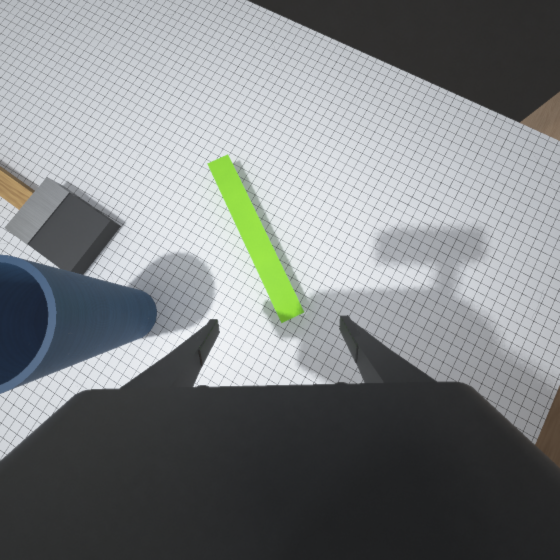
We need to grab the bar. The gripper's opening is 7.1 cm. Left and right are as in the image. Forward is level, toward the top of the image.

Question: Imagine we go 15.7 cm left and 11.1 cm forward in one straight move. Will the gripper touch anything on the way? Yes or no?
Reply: Yes
